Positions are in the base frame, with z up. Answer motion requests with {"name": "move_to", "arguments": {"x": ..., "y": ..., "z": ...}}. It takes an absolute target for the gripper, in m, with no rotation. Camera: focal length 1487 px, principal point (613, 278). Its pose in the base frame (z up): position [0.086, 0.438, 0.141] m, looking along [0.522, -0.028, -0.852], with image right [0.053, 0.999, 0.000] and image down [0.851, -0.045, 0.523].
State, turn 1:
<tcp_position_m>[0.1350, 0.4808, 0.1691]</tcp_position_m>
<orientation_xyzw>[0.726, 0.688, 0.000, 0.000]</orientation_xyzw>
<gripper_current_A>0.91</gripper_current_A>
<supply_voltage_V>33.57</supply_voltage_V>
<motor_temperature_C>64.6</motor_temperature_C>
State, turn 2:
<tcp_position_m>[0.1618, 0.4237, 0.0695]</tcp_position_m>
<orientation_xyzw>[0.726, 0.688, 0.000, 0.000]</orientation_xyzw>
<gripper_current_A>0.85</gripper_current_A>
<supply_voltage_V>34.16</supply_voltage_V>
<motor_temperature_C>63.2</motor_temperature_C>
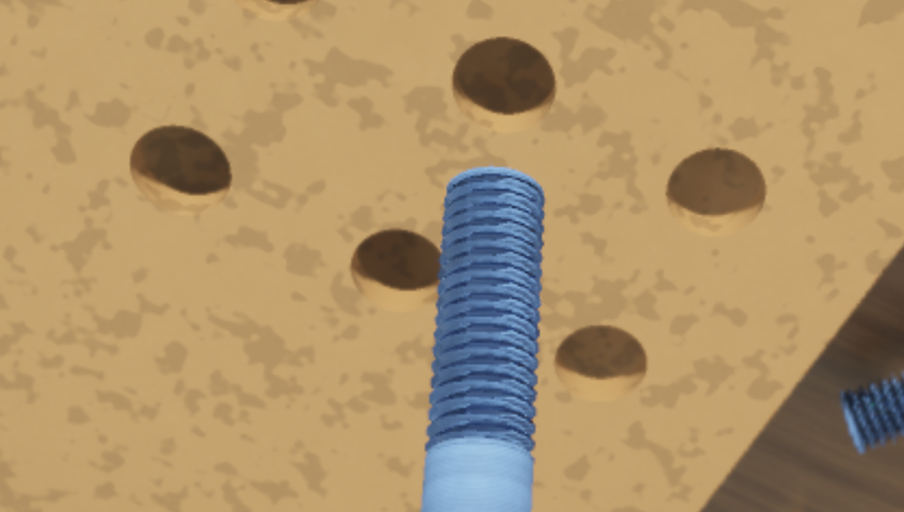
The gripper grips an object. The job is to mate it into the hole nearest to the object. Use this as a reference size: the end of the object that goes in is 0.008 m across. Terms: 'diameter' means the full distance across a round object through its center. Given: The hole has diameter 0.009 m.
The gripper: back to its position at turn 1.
{"name": "move_to", "arguments": {"x": 0.1350, "y": 0.4808, "z": 0.1691}}

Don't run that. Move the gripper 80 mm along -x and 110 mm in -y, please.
{"name": "move_to", "arguments": {"x": 0.0818, "y": 0.3137, "z": 0.0695}}
